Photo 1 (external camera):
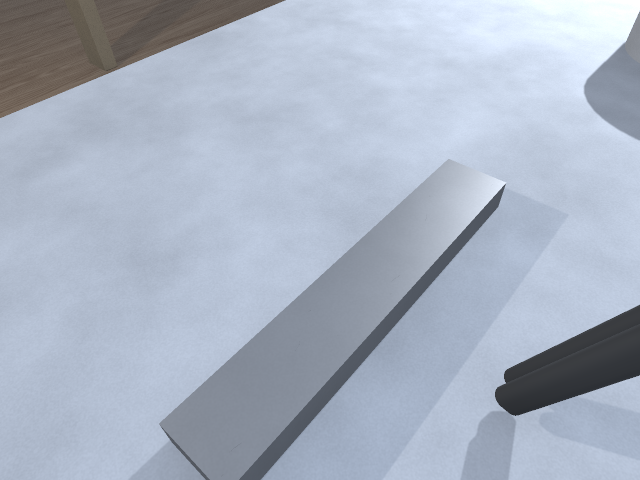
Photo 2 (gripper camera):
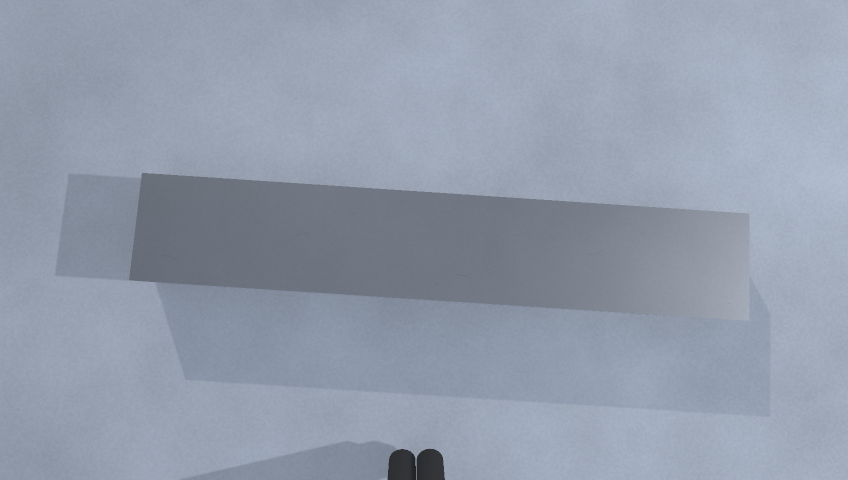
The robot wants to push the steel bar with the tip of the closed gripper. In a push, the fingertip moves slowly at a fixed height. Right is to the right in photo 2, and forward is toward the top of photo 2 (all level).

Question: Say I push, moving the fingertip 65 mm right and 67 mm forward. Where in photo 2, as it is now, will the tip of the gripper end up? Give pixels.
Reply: (651, 209)

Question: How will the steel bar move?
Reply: It slides, and turns counterclockwise by about 20° (seen from above).
